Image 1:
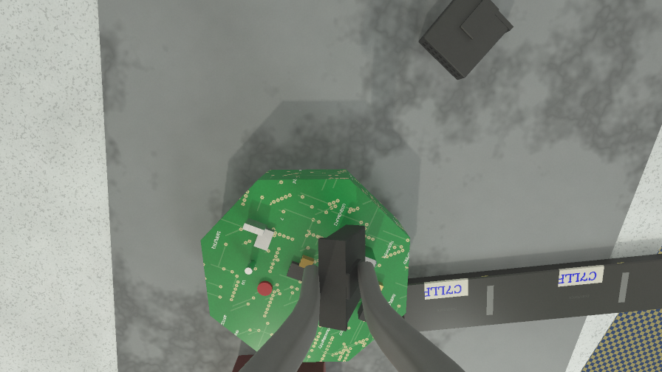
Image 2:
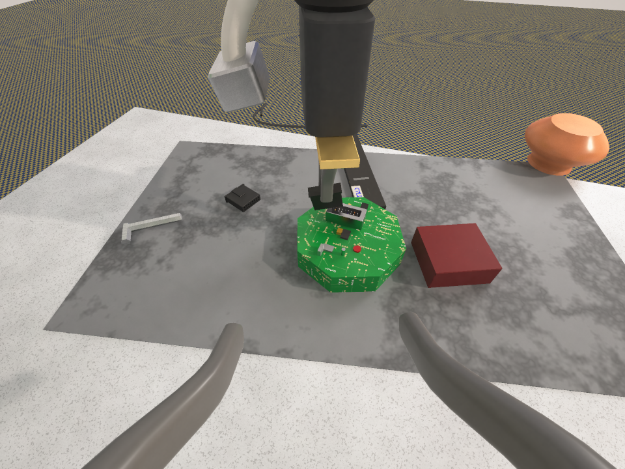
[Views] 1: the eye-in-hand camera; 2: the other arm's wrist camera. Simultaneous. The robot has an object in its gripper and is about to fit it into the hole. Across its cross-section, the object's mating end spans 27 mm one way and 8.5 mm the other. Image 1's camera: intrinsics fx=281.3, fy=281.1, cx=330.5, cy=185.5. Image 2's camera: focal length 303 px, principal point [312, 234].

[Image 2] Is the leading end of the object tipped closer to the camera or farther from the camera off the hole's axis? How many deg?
21.2 degrees farther
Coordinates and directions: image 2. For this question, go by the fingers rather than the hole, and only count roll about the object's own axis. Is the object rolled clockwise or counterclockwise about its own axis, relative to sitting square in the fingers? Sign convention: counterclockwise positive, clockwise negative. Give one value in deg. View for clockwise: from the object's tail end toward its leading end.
-3.4
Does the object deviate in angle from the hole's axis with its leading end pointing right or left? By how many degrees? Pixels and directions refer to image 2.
6.7 degrees right
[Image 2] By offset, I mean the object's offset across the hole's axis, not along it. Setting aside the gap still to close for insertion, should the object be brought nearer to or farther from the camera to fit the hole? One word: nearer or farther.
nearer
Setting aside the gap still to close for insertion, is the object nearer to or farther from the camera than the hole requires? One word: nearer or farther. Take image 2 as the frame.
farther
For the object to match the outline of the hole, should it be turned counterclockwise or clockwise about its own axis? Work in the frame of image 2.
clockwise
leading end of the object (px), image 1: [355, 257]
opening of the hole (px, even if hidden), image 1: [343, 289]
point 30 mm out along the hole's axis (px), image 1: [347, 342]
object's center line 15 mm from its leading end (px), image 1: [344, 270]
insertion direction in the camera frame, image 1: [-0.01, -0.23, 0.97]
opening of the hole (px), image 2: [346, 210]
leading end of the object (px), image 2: [328, 204]
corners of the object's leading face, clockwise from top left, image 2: [313, 202], [342, 198], [343, 206], [314, 210]
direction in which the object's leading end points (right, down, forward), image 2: [0.16, 0.35, 0.92]
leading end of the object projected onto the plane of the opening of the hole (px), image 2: [328, 207]
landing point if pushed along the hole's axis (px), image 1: [354, 253]
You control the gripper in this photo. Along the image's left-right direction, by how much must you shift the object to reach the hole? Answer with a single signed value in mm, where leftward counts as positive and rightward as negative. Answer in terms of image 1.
+6.6 mm
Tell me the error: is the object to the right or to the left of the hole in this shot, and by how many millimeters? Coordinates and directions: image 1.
To the right, 6.6 millimeters
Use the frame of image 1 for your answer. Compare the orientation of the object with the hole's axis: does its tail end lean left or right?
left
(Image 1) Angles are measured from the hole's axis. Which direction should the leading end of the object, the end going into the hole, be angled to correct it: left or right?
left
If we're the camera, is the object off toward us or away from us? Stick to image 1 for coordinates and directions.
toward us
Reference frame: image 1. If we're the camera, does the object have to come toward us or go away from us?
away from us
